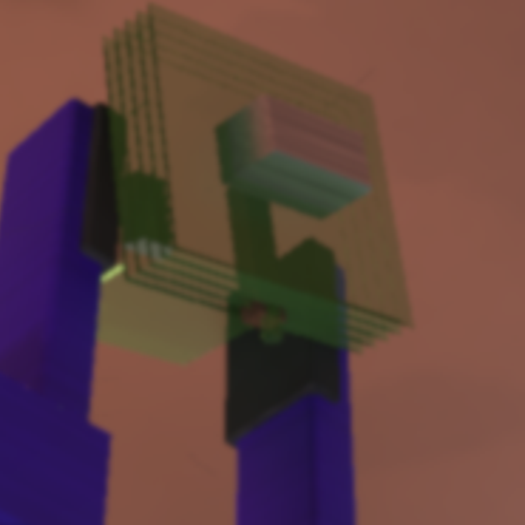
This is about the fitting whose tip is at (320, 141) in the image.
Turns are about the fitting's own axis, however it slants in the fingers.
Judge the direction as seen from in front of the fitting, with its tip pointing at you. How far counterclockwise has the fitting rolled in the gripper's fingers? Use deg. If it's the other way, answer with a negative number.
15
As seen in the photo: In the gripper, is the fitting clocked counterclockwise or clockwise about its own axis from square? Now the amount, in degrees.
15 degrees counterclockwise
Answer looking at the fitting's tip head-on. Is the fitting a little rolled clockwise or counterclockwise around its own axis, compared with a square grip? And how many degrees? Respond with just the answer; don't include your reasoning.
15 degrees counterclockwise
